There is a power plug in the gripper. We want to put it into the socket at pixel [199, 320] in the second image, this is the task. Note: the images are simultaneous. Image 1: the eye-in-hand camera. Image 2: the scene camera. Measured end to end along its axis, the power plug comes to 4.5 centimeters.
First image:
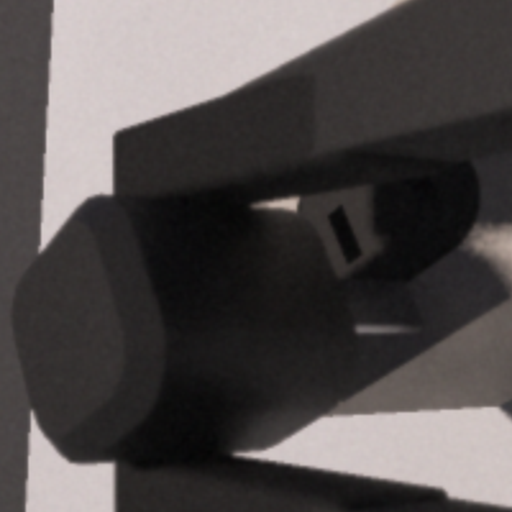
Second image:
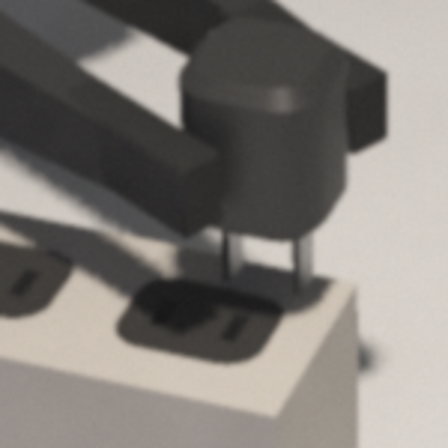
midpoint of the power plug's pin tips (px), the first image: [375, 332]
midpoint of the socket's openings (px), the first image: [379, 206]
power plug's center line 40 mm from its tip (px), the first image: [101, 332]
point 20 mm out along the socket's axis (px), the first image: [254, 196]
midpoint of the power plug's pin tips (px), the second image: [268, 279]
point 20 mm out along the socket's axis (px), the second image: [195, 221]
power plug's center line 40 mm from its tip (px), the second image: [263, 78]
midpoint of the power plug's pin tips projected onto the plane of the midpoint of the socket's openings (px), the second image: [268, 283]
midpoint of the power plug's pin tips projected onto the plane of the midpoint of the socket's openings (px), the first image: [379, 332]
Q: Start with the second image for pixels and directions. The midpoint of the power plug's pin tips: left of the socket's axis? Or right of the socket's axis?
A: right
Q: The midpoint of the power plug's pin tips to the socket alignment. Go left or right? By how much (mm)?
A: left, 11.8 mm
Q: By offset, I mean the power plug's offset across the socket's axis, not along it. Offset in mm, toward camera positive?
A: -10.1 mm
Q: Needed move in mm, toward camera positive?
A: 10.1 mm
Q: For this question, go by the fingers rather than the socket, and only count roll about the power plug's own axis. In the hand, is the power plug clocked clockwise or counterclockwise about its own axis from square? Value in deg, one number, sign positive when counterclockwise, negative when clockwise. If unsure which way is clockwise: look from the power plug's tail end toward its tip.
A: 28
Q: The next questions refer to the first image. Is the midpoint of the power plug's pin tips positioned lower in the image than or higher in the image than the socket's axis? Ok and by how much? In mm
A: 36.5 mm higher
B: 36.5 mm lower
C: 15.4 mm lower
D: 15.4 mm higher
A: C
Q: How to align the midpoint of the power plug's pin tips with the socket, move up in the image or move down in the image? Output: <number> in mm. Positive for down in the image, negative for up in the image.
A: -15.4
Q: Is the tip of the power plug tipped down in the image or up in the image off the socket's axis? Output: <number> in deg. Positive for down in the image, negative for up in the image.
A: 0
